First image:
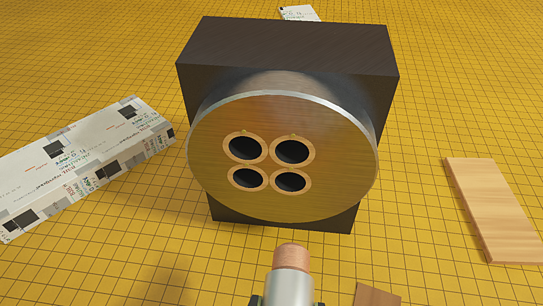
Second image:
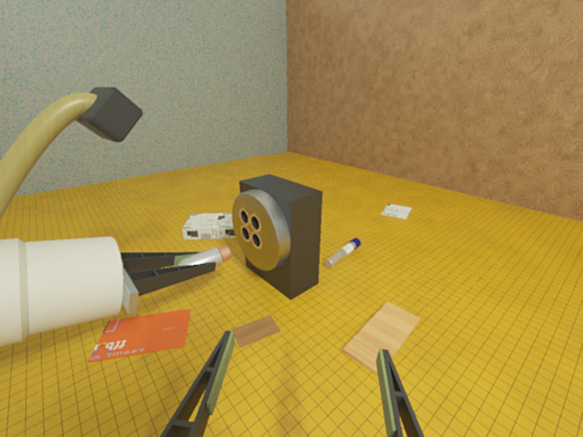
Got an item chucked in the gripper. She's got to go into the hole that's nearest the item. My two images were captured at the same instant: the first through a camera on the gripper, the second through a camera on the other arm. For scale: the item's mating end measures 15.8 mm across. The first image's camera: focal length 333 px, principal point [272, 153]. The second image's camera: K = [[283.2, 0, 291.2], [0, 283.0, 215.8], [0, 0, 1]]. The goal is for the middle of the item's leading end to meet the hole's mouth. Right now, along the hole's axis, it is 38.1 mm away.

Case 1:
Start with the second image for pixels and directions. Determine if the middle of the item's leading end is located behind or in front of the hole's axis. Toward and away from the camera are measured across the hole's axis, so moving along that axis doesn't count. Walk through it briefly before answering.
The second image: leading end at [229, 251], hole at [256, 240]
The first image: leading end at [292, 248], hole at [290, 182]
Let g be the gap along the axis, d the offset away from the second image's camera, and s the offset downward in the second image
s ≈ 1.0 mm
In the second image it looks 31.4 mm out along the axis: 0.87 g + 0.49 d = 31.4
In the first image it looks 3.8 mm across the axis (right is positive): -0.82 d + 0.57 s = 3.8
Solving: g = 38.3 mm, d = -3.9 mm
So: in front

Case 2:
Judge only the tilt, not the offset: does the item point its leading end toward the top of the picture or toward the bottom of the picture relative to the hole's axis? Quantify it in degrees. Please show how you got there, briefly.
Leading end at [229, 251]
30 mm back along its center line: [203, 262]
If it were straight, that would be at [203, 262]
The difference has a component of 0.0 px toward the bottom of the picture
At about 0.99 px/mm, that's 0.0 / 0.99 = 0.0 mm
Its tail end leans asin(0.0 / 30) = 0° that way
So: 0 degrees

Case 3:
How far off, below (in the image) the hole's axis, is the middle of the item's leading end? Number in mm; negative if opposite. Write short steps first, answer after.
Leading end at [229, 251], hole at [256, 240]
Gap along the axis ≈ 38.1 mm
Pushed straight in, it lands at [258, 240]
Its miss has a component of 0.8 px toward the bottom of the picture
Scale that way ≈ 0.86 px/mm
Offset = 0.8 / 0.86 = 0.9 mm
So: 0.9
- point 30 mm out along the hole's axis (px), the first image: [285, 233]
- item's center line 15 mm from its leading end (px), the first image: [289, 282]
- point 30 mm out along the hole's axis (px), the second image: [233, 248]
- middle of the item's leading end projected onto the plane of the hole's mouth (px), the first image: [297, 181]
